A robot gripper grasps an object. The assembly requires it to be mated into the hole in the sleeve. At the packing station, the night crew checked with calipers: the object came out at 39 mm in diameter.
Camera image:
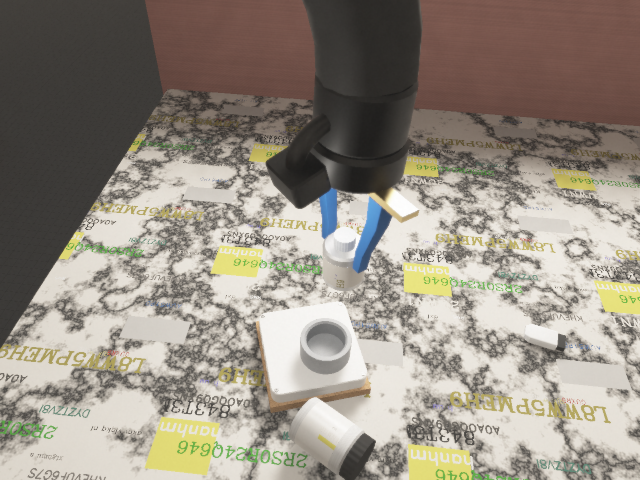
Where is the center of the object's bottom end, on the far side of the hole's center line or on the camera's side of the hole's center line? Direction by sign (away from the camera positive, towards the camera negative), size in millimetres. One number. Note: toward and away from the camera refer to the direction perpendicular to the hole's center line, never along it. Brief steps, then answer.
Bottom at (343, 276), hole at (326, 338)
Gap along the axis ≈ 87.9 mm
Pushed straight in, it lands at (337, 331)
Its miss has a component of 7.9 px away from the camera
Scale that way ≈ 0.78 px/mm
Offset = 7.9 / 0.78 = 10.1 mm
So: 10.1
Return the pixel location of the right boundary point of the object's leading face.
(361, 277)
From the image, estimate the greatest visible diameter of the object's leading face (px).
37 px
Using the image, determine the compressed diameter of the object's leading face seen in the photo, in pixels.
28 px
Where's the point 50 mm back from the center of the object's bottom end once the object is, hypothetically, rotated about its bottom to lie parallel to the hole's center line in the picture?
(346, 238)
